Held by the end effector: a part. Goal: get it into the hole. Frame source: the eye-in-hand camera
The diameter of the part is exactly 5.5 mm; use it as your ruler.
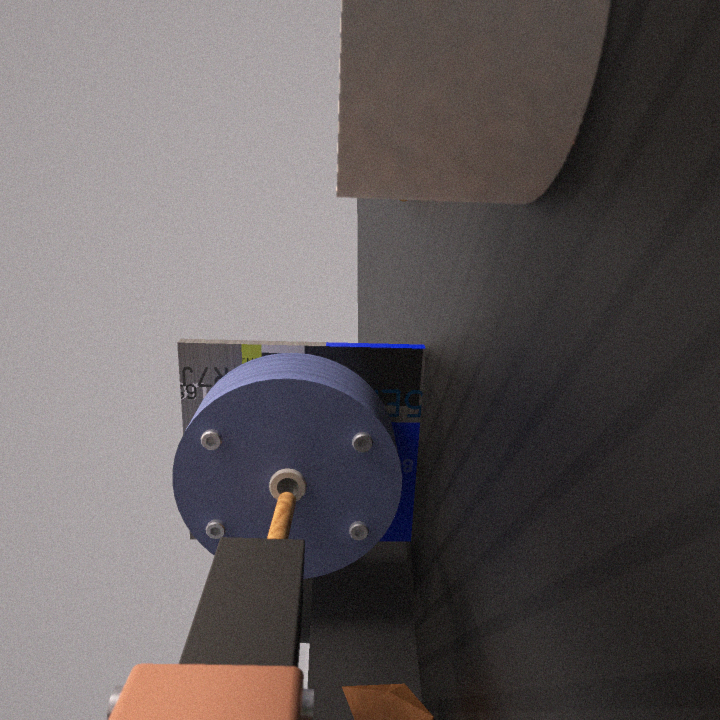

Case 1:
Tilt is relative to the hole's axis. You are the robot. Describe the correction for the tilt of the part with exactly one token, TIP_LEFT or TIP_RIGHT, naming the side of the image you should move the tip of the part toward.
TIP_LEFT
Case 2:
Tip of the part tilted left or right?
Right
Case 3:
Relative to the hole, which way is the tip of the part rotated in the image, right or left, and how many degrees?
Right, 3 degrees
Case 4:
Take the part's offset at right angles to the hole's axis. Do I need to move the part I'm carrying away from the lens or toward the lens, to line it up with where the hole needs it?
I need to move it toward the lens.
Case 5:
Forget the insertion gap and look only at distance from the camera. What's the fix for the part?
Move it toward the camera.
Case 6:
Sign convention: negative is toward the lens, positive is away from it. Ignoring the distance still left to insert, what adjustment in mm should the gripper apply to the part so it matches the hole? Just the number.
-4.1
